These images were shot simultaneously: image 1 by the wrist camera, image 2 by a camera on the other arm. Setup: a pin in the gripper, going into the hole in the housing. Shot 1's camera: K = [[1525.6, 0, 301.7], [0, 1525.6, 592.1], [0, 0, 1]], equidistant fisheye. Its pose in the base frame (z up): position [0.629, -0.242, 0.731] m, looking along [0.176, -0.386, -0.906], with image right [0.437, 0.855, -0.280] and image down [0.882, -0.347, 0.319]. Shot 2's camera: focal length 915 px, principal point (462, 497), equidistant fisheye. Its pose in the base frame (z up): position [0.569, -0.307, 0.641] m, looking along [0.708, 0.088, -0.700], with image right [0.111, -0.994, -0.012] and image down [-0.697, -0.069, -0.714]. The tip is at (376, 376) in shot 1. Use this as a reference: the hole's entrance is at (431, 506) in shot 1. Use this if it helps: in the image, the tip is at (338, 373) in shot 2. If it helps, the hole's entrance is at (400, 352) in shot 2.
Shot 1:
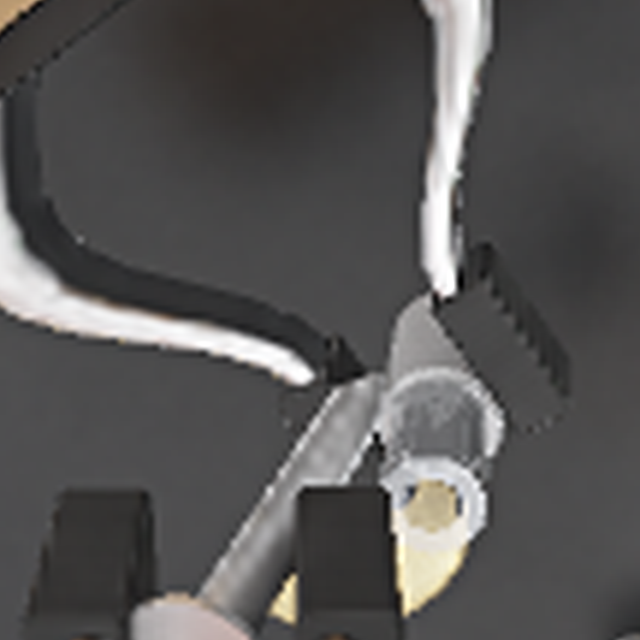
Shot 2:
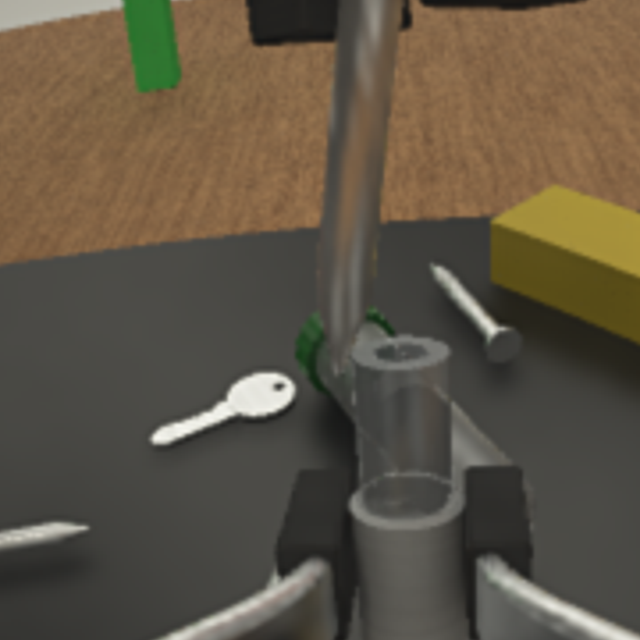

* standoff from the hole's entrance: 0.39 cm
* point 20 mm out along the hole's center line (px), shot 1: (420, 608)
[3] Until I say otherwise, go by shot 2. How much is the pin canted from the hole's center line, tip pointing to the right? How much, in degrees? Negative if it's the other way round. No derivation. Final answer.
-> -7.4
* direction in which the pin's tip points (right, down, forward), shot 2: [-0.13, 0.82, 0.56]
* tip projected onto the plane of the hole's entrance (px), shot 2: (341, 409)
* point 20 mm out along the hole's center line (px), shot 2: (394, 183)
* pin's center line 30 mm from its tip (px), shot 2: (364, 69)
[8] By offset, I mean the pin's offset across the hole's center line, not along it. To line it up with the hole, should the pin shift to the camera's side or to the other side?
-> the other side
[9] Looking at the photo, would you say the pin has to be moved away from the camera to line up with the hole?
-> Yes
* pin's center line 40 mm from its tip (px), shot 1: (246, 584)
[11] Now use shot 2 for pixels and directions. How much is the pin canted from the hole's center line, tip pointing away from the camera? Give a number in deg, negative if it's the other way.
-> +6.4
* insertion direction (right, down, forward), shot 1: [0.12, -0.53, 0.84]
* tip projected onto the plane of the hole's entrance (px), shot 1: (379, 360)
